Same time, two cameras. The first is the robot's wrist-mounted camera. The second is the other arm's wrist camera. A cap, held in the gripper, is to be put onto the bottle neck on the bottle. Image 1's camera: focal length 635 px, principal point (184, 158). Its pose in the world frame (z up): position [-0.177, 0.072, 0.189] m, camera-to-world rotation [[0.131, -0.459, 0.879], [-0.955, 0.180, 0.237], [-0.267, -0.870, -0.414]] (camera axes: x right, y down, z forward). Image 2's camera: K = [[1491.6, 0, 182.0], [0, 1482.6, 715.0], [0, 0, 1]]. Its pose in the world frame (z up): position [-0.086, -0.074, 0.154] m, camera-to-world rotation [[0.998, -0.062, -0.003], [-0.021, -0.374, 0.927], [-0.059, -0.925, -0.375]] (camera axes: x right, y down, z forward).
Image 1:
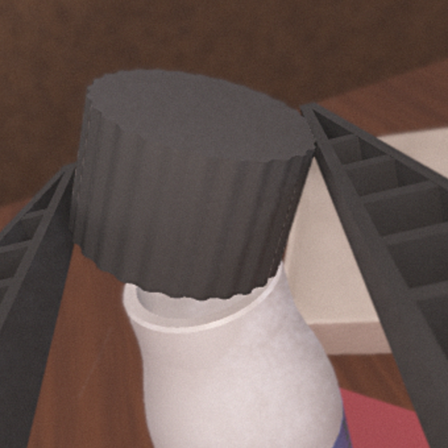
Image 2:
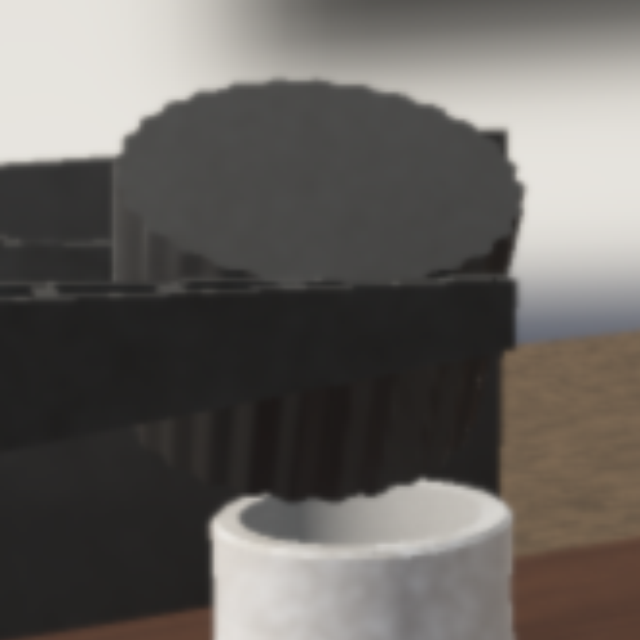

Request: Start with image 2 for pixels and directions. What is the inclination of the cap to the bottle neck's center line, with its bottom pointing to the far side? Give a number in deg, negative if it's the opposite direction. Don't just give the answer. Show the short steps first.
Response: If it were straight, the cap would be seen about 80° from end-on
It's seen about 55° from end-on
Its back end leans 80 - 55 = 25° to the near side, so its bottom points to the far side
Answer: 25
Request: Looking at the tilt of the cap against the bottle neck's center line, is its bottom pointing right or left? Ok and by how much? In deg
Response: 7 degrees left
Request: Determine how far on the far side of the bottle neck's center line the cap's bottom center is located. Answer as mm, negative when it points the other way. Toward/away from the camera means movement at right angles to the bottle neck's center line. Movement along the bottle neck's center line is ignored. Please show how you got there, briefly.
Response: Image 2: bottom at (294, 385), bottle neck at (360, 512)
Image 1: bottom at (176, 232), bottle neck at (200, 272)
Let g be the gap along the axis, d the offset away from image 2's camera, and s the offset to the right in image 2
s ≈ -7.6 mm
In image 2 it looks 15.4 mm out along the axis: 0.97 g + 0.25 d + 0.01 s = 15.4
In image 1 it looks -2.2 mm across the axis (right is positive): -0.92 d + 0.39 s = -2.2
Solving: g = 16.2 mm, d = -0.8 mm
Answer: -0.8
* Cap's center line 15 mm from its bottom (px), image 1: (190, 167)
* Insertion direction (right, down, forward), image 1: [0.27, 0.87, 0.41]
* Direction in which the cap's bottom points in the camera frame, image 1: [-0.20, 0.89, 0.40]
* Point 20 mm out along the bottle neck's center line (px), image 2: (357, 348)
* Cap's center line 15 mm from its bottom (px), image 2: (307, 274)
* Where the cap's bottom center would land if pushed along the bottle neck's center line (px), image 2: (298, 515)
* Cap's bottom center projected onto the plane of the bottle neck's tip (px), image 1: (196, 294)
